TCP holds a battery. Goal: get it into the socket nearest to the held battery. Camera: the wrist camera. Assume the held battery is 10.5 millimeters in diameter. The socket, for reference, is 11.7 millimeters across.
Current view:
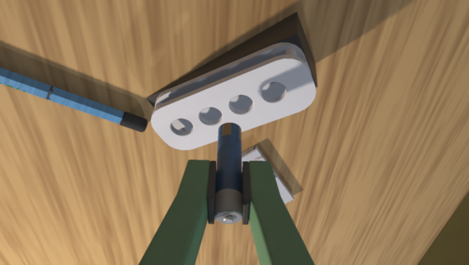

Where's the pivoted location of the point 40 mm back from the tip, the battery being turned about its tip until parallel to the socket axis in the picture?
[228, 203]

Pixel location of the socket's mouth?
[241, 104]

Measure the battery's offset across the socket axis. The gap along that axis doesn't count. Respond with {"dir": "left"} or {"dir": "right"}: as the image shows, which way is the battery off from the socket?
{"dir": "left"}

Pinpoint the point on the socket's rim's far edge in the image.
[241, 114]

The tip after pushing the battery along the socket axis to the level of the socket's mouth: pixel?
[230, 107]

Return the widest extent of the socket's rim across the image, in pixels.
24 px

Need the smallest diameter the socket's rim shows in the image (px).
19 px

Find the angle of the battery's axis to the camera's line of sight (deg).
47°

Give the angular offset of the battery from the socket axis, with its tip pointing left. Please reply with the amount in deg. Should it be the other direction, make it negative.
0

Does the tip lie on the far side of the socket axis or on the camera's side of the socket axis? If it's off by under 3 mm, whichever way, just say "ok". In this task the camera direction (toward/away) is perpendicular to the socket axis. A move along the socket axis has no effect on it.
ok

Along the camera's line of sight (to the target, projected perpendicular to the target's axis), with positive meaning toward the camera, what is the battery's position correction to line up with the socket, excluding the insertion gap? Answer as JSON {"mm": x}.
{"mm": 2}

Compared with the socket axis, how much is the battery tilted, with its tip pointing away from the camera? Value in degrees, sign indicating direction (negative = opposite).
-5

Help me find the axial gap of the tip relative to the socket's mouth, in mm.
16 mm

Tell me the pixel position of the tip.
[229, 129]
